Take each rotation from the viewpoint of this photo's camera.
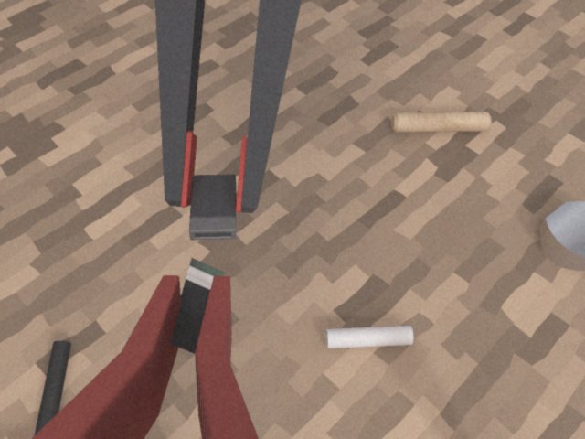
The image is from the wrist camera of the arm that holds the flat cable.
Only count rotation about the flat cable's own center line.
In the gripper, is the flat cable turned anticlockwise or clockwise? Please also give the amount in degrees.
28.7° clockwise
